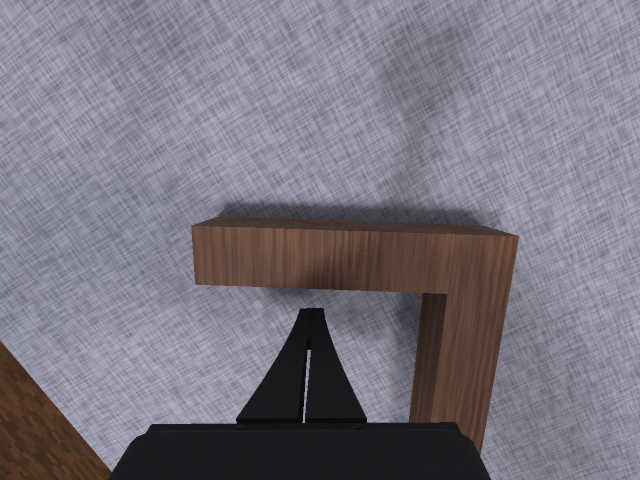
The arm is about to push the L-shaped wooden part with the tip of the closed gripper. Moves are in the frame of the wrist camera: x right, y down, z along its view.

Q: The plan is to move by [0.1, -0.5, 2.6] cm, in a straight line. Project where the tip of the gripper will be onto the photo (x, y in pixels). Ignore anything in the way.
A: [314, 292]

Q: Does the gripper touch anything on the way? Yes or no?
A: Yes
